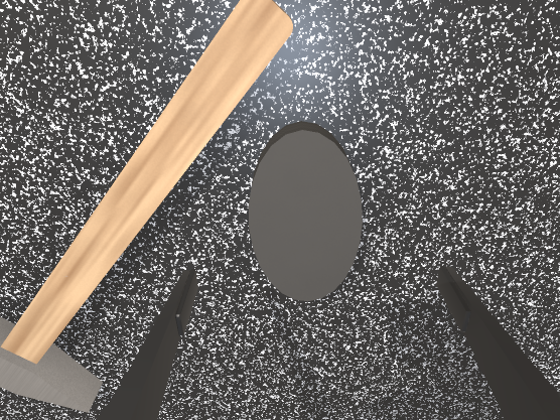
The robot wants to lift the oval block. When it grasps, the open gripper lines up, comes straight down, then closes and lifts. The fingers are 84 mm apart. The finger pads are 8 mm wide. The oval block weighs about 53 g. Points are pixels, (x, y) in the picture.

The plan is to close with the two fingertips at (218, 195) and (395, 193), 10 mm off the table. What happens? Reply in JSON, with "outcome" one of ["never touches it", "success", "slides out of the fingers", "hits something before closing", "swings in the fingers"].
{"outcome": "success"}
